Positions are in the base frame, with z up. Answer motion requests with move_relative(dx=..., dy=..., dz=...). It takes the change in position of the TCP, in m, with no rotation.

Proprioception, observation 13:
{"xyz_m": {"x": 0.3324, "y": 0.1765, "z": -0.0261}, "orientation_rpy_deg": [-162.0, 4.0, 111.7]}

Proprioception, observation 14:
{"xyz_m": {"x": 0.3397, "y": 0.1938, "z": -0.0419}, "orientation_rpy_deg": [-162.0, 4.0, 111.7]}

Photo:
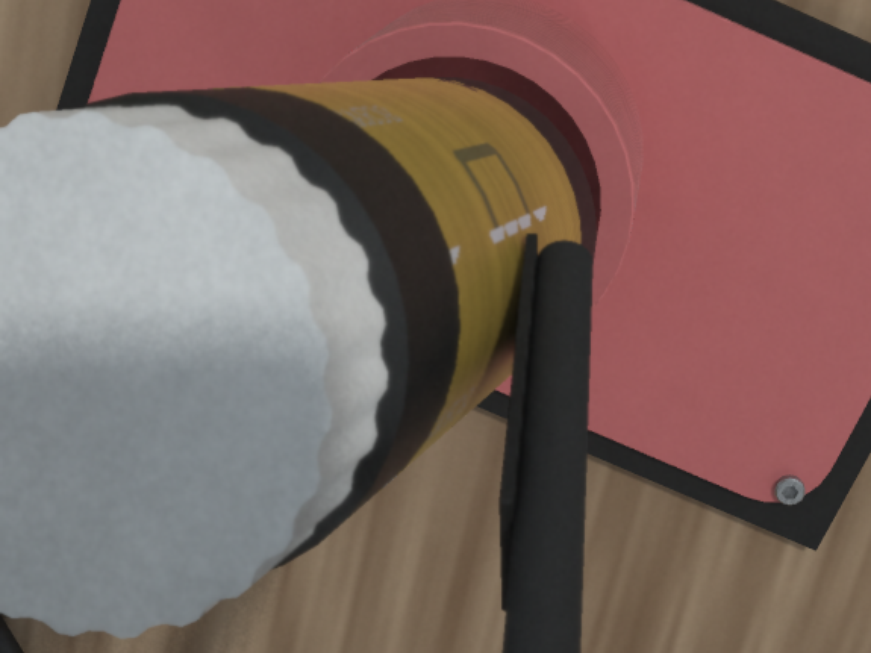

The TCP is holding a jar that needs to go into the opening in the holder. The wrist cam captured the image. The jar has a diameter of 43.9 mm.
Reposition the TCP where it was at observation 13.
move_relative(dx=-0.0073, dy=-0.0173, dz=0.0158)
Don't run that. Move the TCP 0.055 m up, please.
move_relative(dx=0.0000, dy=0.0000, dz=0.0550)
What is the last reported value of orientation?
[-162.0, 4.0, 111.7]
